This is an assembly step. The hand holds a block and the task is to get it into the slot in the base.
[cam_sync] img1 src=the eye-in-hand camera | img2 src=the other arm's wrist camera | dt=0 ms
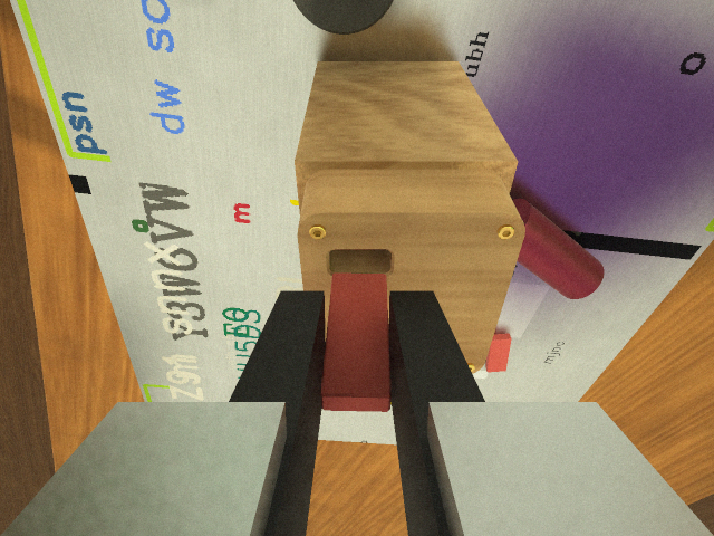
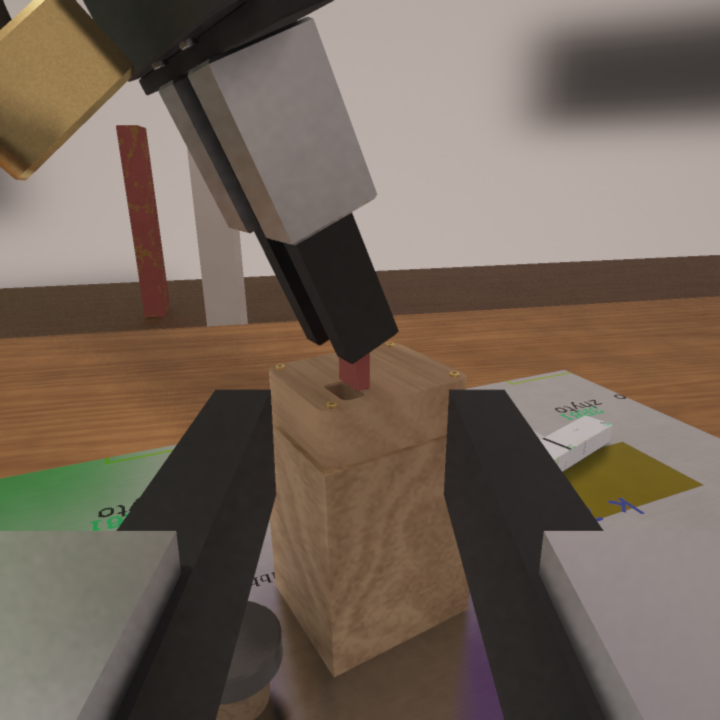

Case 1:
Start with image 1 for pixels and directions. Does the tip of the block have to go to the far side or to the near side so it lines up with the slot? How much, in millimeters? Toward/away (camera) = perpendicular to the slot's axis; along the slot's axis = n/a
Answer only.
4.8 mm to the near side
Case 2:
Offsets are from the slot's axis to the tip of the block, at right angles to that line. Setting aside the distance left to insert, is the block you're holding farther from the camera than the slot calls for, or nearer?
Farther
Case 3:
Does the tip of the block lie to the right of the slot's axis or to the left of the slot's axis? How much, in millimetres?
0.3 mm left
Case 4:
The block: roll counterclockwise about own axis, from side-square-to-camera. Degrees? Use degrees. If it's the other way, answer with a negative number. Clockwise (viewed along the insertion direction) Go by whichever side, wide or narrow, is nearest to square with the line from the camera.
+1
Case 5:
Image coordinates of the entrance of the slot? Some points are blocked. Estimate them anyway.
(360, 263)
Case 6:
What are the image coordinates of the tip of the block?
(359, 280)
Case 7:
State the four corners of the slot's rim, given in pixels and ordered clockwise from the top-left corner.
(328, 251), (392, 251), (390, 274), (329, 274)
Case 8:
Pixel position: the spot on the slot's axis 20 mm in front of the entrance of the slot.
(360, 316)
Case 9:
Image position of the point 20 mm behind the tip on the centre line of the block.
(357, 335)
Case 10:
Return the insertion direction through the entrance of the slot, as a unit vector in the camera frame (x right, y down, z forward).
[0.00, -0.65, 0.76]
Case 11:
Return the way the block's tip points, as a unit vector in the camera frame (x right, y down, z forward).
[0.02, -0.65, 0.76]
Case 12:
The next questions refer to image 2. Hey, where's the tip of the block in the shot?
(354, 383)
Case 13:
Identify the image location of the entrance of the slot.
(343, 390)
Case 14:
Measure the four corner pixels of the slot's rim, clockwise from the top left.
(324, 385), (342, 381), (364, 395), (344, 400)
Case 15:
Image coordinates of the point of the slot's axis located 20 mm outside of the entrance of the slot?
(342, 342)
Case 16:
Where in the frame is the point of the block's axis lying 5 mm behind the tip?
(354, 372)
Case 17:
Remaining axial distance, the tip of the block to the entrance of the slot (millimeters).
1.9 mm
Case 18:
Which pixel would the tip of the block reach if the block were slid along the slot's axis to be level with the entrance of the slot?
(354, 388)
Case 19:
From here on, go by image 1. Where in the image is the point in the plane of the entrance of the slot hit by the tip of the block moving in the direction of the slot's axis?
(359, 276)
